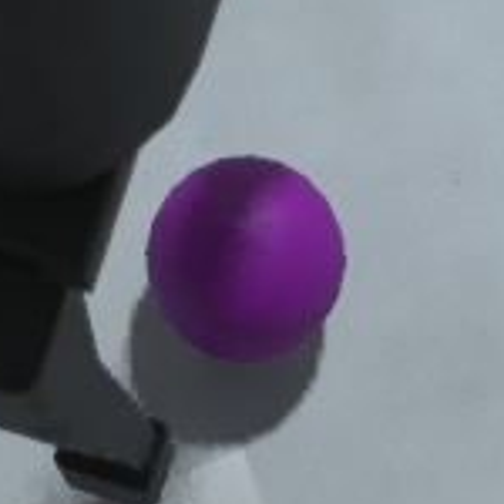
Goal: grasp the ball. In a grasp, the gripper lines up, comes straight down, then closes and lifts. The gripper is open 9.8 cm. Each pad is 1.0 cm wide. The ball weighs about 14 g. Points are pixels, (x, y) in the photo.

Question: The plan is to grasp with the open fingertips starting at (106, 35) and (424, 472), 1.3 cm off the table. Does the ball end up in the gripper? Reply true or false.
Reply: true
